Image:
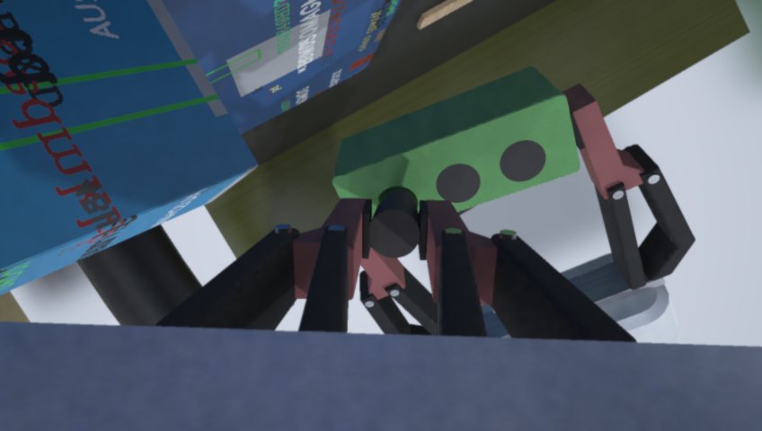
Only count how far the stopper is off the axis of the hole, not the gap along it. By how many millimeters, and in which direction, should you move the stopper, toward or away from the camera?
2 mm away from the camera
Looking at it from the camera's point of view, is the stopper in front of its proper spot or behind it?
front
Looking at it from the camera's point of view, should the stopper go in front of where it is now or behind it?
behind
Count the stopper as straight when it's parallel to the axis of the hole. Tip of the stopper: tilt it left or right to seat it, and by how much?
Left by 4°
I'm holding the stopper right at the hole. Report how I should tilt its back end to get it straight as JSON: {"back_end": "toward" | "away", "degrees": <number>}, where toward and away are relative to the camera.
{"back_end": "away", "degrees": 12}
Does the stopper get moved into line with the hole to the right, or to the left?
left
